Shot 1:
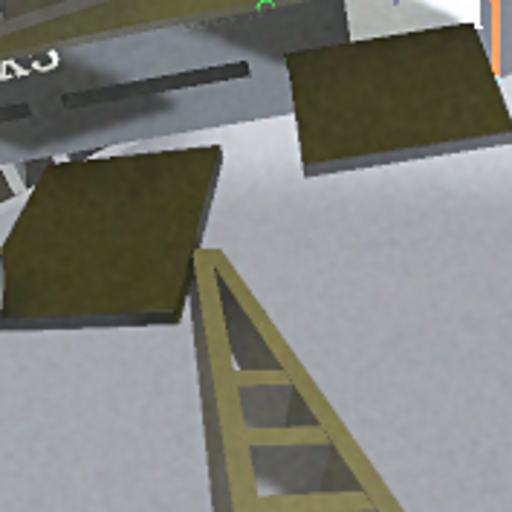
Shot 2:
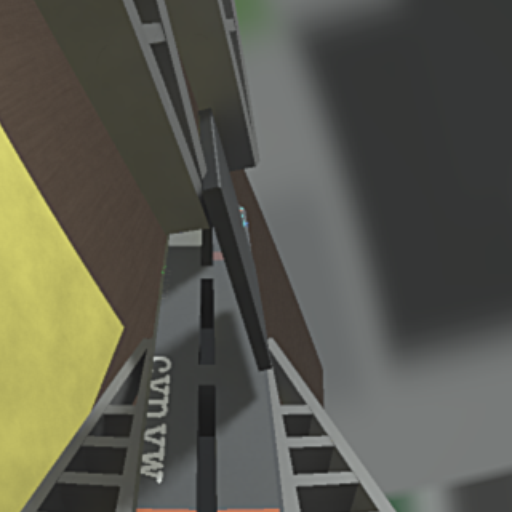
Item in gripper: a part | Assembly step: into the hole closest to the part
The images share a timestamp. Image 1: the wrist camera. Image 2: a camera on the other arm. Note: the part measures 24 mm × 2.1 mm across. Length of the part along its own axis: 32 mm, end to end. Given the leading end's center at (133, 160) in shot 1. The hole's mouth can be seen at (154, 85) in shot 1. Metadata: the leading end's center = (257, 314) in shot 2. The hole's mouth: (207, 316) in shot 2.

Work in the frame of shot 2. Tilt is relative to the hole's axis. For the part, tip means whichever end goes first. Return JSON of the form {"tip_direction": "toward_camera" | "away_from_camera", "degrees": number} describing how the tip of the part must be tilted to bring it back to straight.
{"tip_direction": "toward_camera", "degrees": 8}
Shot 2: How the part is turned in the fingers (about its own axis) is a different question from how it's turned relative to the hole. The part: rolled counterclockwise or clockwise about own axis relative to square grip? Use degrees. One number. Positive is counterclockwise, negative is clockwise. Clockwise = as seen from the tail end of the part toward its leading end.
17
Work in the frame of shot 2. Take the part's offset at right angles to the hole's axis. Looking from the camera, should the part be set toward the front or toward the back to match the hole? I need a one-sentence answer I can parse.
It should be set toward the back.
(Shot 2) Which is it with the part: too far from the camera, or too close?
Too close to the camera, 4.4 mm.
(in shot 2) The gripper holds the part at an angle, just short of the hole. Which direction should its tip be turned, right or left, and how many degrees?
Left, 15 degrees
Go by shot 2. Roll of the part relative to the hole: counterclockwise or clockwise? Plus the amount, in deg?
1° counterclockwise
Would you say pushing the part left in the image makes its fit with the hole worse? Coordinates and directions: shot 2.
No
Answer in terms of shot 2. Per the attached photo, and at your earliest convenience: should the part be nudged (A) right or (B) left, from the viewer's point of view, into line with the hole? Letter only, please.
B
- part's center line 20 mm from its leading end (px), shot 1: (94, 253)
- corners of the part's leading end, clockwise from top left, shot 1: (47, 163), (220, 143), (223, 157), (52, 176)
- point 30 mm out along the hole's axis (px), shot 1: (150, 273)
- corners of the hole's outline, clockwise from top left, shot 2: (200, 278), (213, 278), (215, 364), (198, 364)
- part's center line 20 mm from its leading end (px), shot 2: (229, 217)
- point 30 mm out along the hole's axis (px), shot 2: (206, 155)
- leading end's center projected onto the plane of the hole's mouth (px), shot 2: (255, 334)
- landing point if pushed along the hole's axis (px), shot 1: (134, 137)
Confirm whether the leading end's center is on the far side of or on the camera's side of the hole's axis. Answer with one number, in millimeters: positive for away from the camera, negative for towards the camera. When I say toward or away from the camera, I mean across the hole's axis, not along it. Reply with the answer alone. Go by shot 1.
9.4
